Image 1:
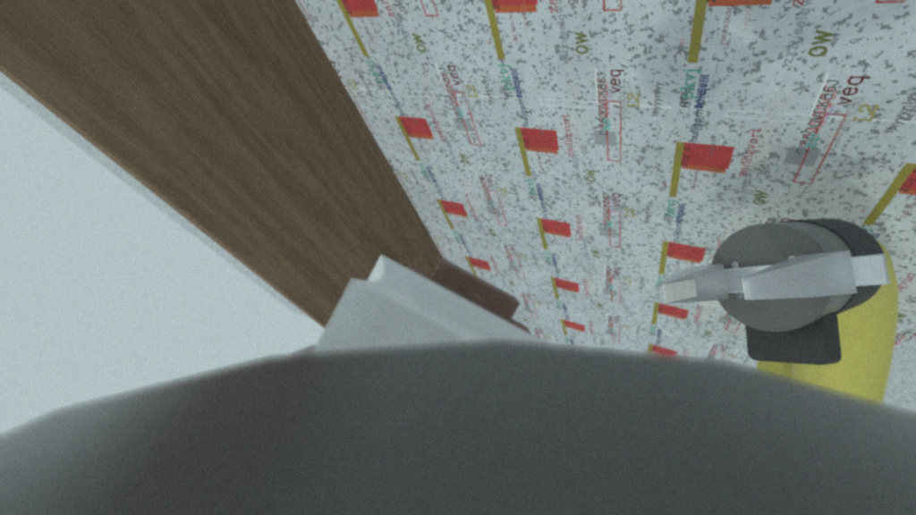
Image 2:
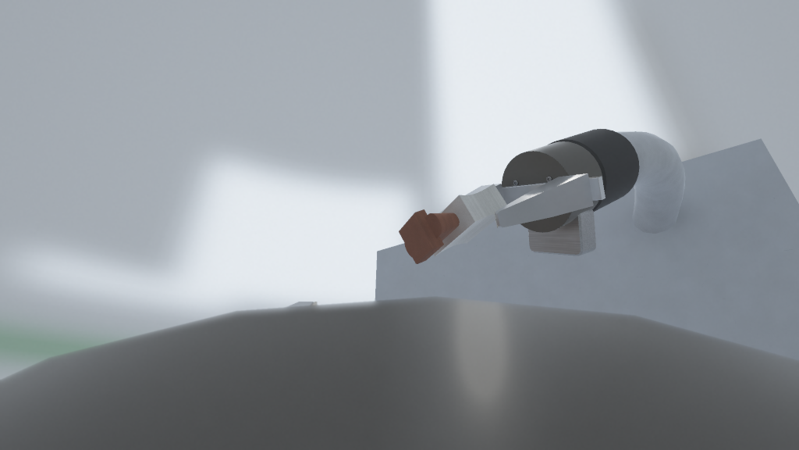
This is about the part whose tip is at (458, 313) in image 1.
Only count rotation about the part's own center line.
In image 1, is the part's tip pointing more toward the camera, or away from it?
away
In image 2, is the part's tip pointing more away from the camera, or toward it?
toward
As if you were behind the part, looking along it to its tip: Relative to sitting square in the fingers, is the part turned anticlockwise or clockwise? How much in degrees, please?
clockwise, 28 degrees
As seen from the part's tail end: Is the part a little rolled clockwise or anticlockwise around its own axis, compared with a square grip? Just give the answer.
clockwise
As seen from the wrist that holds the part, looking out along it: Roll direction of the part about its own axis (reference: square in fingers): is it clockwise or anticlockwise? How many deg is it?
clockwise, 28 degrees
